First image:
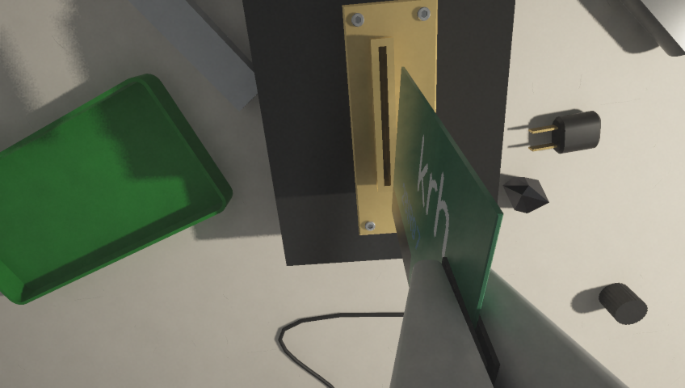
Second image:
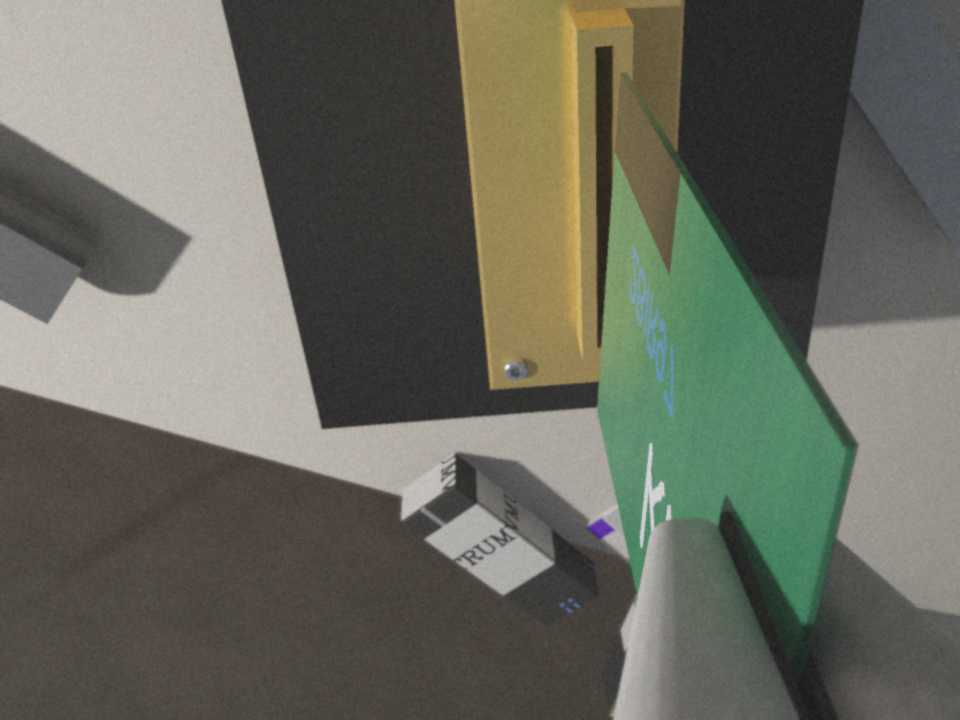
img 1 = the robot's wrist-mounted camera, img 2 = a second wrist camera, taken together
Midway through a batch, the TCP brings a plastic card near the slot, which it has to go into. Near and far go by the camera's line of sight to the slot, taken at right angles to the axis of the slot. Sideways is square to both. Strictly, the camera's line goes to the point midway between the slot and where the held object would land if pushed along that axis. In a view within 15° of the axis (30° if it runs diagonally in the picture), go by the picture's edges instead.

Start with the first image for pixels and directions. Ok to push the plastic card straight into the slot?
Not yet. Swing the plastic card's tail end 6° towards the camera, pivoting on its tip. Roll it 4° counterclockwise, as seen from its tail end. Shift the plastic card 1 mm left and 4 mm towards the camera. Then push it straight in.
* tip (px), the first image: (397, 145)
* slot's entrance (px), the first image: (385, 121)
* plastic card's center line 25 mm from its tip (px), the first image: (408, 178)
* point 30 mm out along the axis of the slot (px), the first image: (393, 143)
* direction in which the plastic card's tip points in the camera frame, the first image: [-0.01, -0.50, 0.86]
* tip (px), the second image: (610, 258)
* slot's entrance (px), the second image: (604, 212)
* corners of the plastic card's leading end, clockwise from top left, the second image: (619, 82), (626, 82), (603, 403), (597, 403)
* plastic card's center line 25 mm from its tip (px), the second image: (636, 339)
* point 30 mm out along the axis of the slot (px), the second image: (633, 310)
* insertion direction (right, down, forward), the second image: [-0.03, -0.59, 0.81]
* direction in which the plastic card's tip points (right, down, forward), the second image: [-0.01, -0.50, 0.86]
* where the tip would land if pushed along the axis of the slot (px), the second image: (592, 194)
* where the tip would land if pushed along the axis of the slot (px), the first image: (390, 129)
